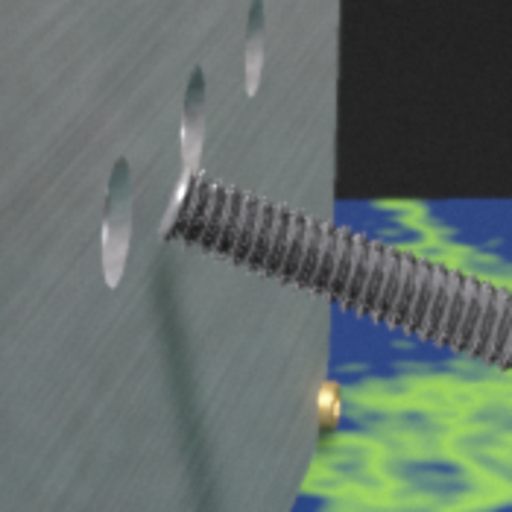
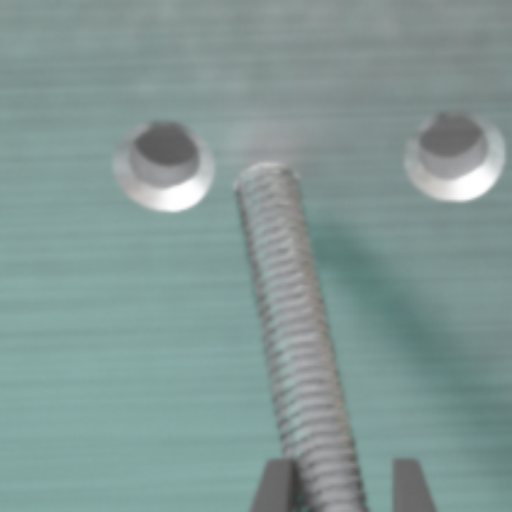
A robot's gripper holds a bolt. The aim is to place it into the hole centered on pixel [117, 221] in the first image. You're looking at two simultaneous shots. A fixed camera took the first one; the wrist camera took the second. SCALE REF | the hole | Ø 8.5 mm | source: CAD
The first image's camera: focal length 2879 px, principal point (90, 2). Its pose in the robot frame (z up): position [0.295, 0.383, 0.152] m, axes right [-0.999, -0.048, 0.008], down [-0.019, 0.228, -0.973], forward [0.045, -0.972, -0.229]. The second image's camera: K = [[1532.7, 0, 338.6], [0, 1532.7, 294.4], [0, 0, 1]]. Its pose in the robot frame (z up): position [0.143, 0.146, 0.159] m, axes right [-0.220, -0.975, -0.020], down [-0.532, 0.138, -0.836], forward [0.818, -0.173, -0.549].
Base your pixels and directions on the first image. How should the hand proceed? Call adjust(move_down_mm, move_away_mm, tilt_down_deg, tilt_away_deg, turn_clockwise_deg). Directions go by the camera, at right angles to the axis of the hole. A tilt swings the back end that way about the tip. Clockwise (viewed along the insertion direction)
adjust(2.2, -12.0, -16, -14, 0)
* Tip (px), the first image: (171, 202)
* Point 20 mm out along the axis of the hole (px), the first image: (335, 239)
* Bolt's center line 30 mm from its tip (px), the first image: (467, 315)
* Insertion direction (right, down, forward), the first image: [-0.97, -0.06, 0.23]
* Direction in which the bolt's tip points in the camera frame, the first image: [-0.93, -0.36, 0.00]
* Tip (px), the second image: (266, 184)
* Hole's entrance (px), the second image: (163, 166)
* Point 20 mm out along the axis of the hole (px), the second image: (151, 255)
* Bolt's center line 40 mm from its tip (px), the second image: (323, 476)
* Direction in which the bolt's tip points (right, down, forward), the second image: [-0.17, -0.79, 0.59]
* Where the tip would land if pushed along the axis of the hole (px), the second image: (266, 173)
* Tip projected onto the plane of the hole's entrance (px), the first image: (146, 200)
